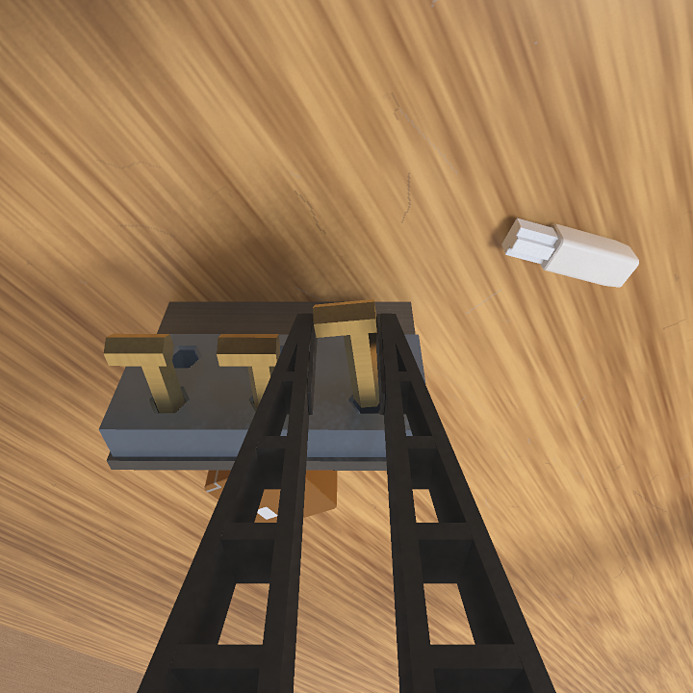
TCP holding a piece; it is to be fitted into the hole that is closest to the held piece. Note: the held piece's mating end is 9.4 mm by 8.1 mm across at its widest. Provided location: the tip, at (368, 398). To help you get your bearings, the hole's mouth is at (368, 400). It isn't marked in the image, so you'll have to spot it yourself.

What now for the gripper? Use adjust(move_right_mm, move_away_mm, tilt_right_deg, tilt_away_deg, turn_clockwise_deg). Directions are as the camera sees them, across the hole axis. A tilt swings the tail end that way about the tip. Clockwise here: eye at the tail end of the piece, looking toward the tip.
adjust(0.0, -0.2, 7, 0, 0)
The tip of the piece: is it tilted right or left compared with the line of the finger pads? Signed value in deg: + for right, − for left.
7
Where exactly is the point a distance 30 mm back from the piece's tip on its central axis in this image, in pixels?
(359, 324)
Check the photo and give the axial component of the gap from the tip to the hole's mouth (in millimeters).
0.6 mm
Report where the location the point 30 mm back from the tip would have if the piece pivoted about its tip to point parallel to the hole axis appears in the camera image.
(372, 324)
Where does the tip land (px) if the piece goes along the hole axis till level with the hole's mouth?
(368, 399)
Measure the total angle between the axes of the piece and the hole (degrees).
7 deg
